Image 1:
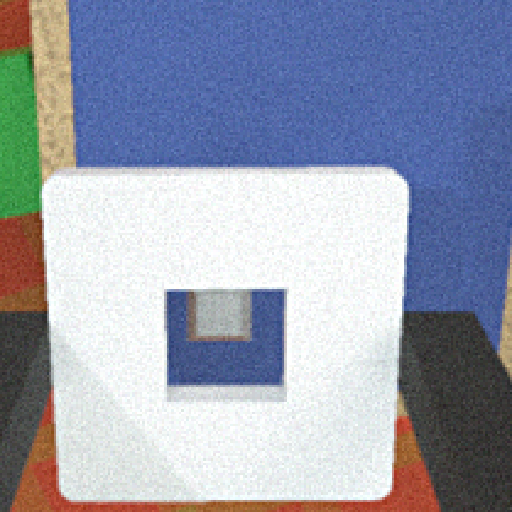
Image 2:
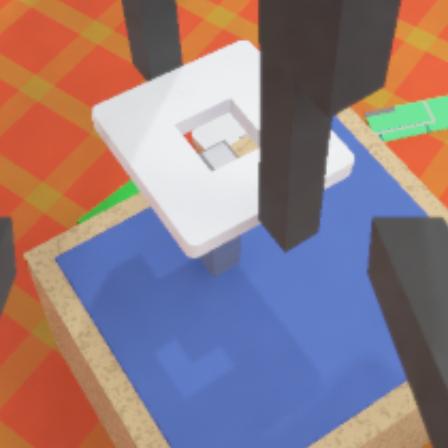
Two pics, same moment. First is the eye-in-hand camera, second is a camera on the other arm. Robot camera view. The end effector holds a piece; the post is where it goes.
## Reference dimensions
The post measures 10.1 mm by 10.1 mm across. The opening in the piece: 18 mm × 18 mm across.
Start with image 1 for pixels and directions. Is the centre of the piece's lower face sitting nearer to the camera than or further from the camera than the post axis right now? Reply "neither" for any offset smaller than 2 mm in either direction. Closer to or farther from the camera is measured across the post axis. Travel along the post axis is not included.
neither
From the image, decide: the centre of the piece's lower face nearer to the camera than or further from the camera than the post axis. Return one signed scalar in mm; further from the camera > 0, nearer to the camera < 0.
+0.5
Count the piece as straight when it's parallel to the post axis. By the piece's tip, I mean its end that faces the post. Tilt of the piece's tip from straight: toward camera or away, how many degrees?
Away, 3.0°
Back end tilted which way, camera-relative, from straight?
Toward the camera.
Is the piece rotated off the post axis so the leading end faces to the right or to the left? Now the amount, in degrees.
0.3° left
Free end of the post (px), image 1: [219, 315]
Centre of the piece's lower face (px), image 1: [225, 331]
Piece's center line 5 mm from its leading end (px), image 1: [225, 344]
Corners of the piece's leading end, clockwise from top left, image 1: [48, 167], [401, 166], [383, 478], [66, 480]
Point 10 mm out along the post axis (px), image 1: [219, 342]
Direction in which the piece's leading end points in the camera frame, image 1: [-0.01, -0.29, 0.96]
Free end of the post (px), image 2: [219, 156]
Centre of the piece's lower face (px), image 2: [220, 148]
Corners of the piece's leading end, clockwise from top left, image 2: [90, 123], [244, 52], [354, 173], [190, 261]
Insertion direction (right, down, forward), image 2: [0.02, 0.57, 0.82]
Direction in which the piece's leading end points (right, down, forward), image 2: [-0.03, 0.59, 0.81]
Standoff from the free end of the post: 5.2 mm
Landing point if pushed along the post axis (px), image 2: [220, 159]
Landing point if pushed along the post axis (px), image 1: [225, 317]
